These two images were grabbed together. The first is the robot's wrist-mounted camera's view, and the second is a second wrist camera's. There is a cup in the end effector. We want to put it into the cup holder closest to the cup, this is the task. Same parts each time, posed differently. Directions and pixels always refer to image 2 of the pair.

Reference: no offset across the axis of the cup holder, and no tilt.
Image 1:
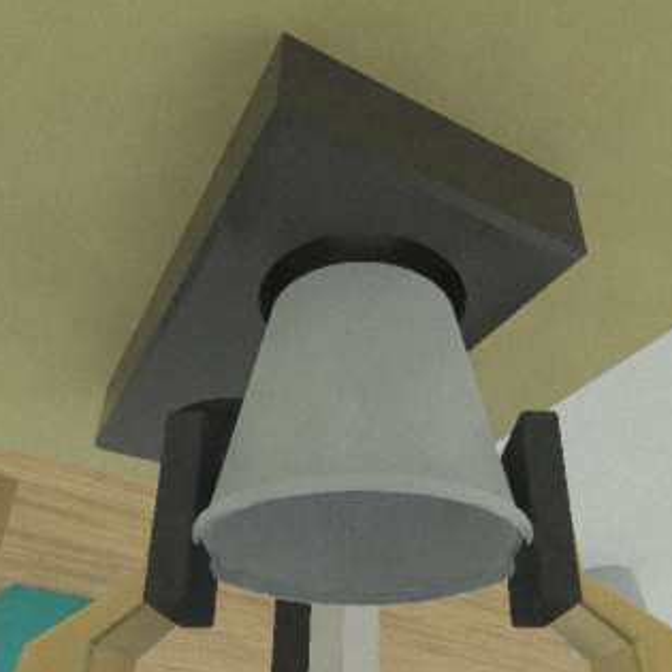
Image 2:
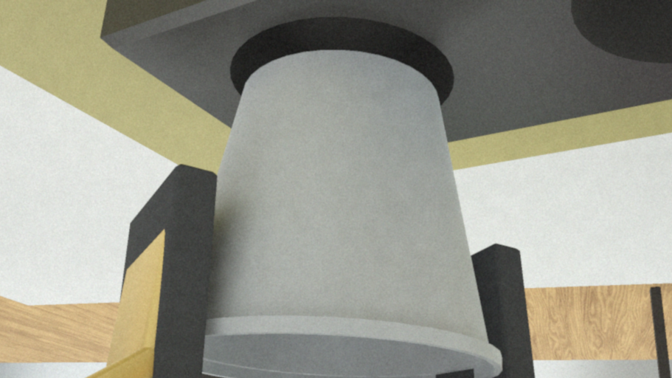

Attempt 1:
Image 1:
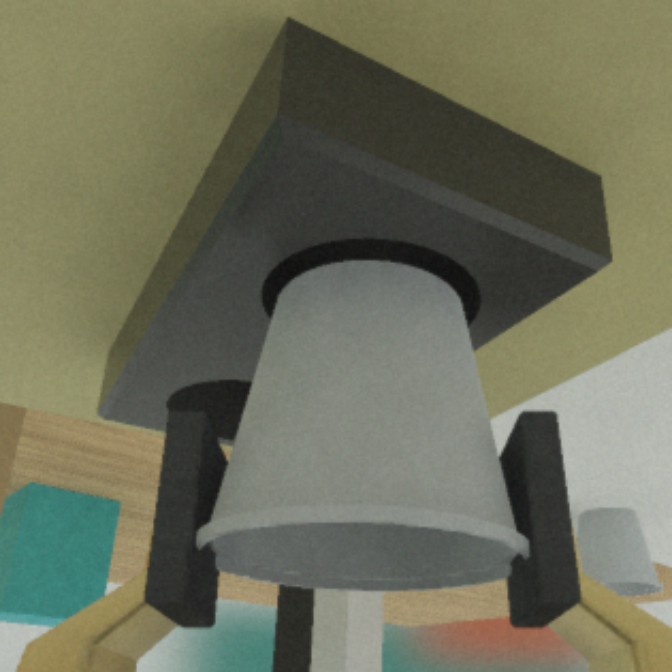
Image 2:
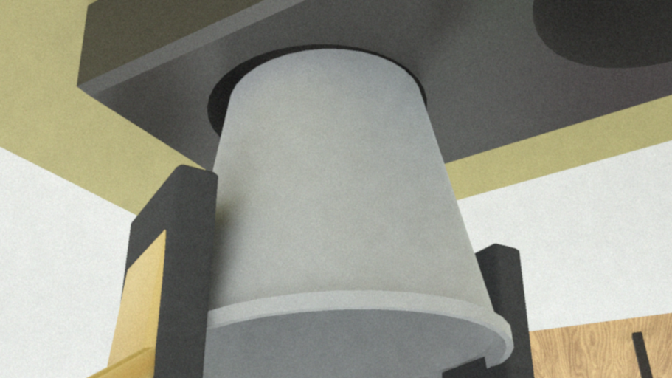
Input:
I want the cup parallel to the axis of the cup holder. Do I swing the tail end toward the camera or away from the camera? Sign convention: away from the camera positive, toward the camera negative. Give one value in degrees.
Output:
0
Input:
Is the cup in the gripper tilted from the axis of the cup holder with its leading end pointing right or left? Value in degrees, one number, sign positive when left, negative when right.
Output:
0
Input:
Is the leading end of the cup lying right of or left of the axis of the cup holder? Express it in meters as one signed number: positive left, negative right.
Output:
-0.0014

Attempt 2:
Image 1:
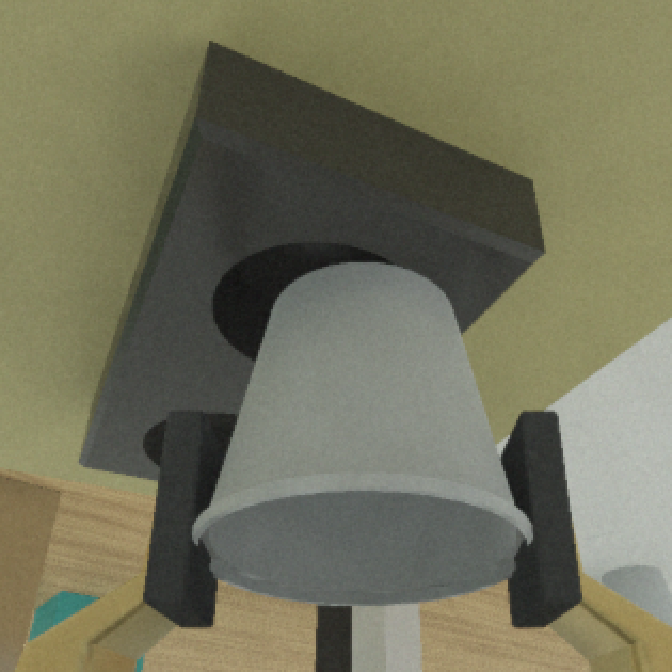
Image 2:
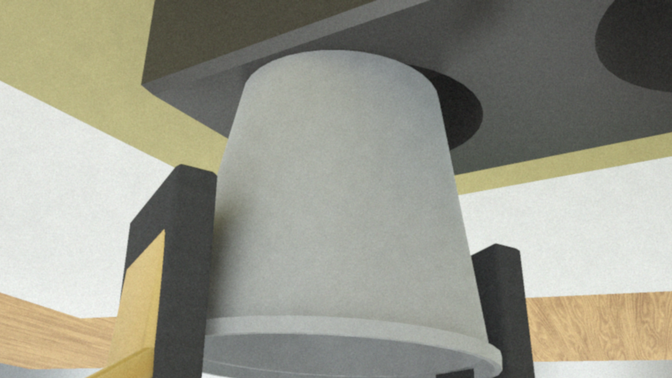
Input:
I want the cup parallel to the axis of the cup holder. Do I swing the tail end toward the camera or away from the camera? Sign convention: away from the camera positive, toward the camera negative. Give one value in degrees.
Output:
0
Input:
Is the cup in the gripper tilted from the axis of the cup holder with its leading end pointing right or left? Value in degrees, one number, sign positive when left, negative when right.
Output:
0
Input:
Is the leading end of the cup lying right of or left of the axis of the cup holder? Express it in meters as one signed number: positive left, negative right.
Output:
0.0058
